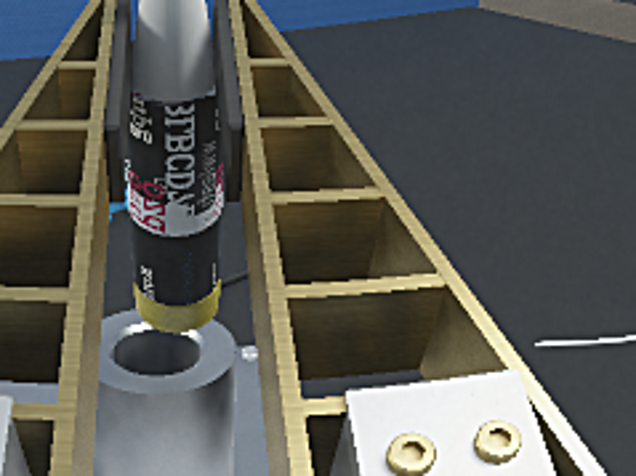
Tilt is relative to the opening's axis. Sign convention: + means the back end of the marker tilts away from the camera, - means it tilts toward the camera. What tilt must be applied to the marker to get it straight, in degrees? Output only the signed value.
+19
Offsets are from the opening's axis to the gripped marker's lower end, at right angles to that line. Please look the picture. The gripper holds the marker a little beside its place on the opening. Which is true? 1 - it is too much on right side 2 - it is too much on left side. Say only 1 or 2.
1
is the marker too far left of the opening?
no
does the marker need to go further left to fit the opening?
yes
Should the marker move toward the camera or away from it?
away
